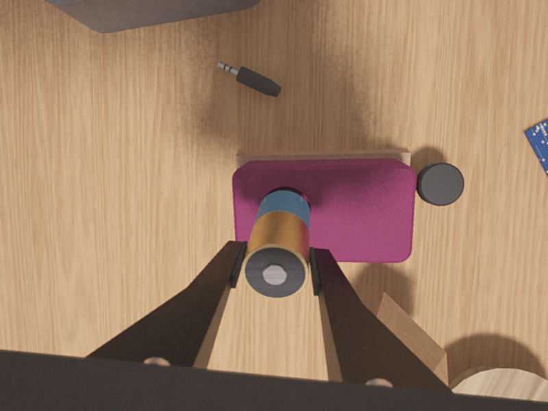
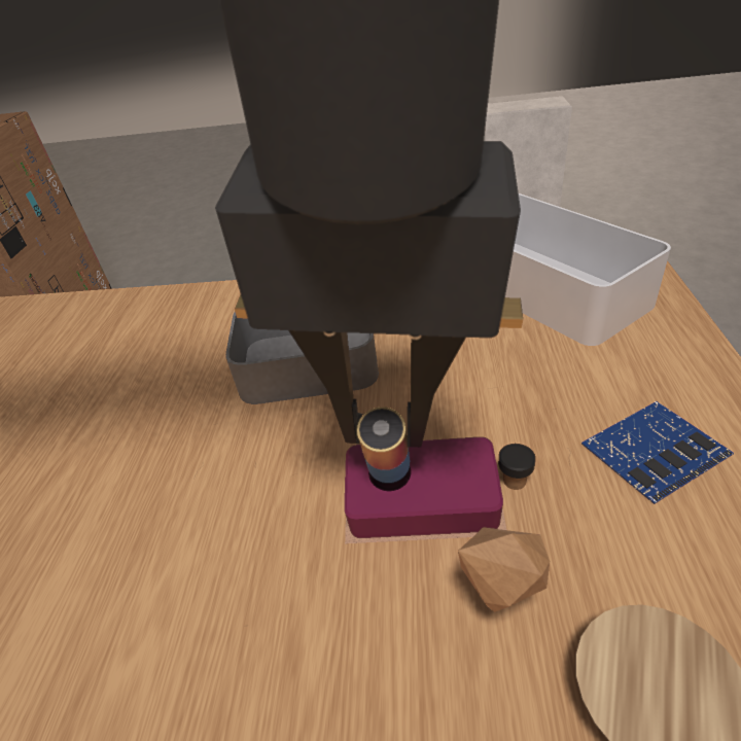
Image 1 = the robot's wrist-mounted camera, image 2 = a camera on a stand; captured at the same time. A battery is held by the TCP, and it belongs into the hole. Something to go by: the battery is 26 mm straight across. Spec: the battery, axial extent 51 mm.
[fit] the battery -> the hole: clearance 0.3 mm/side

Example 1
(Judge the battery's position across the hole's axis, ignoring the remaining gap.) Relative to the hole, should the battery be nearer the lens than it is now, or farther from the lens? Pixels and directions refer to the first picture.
Farther
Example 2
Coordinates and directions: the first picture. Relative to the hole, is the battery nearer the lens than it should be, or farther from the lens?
Nearer
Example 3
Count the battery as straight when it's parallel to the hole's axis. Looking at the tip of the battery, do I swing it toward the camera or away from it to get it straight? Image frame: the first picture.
Away
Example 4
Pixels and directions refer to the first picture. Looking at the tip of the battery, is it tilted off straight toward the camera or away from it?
Toward
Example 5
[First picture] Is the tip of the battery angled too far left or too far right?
Too far left
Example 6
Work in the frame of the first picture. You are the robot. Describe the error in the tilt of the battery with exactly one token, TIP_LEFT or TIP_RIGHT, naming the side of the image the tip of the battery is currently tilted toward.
TIP_LEFT
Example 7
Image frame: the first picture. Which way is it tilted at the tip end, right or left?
left
